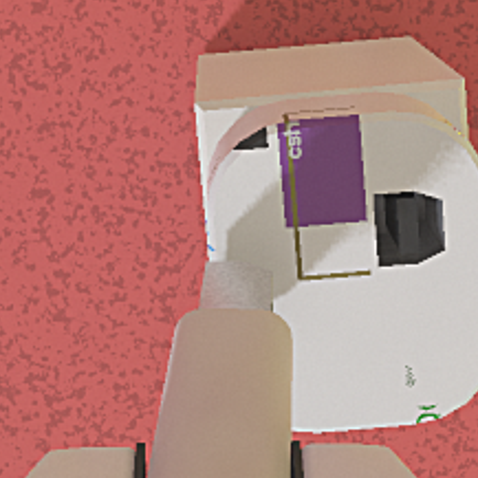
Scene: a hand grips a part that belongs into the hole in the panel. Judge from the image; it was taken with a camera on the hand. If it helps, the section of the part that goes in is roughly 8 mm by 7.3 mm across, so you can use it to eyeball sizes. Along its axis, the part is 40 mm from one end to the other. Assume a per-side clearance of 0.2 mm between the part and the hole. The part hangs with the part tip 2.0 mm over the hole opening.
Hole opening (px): (409, 228)
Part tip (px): (239, 292)
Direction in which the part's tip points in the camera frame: [0.07, -0.29, 0.95]
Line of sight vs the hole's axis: 19°
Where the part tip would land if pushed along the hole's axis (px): (239, 286)
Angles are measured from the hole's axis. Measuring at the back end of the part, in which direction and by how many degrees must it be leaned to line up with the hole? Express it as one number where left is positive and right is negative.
-7°
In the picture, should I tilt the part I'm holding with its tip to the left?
Yes
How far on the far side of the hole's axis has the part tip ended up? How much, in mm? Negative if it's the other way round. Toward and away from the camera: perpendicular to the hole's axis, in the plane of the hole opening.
1
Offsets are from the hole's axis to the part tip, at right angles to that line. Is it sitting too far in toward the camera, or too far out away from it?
Too far out away from it
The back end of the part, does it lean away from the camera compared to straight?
Yes
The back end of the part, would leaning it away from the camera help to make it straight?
No
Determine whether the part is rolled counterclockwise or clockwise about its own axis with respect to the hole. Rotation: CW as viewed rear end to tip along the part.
Clockwise
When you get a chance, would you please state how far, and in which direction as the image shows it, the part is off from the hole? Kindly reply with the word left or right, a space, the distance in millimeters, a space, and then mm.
left 20 mm
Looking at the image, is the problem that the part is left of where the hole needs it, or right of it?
It's left of it.
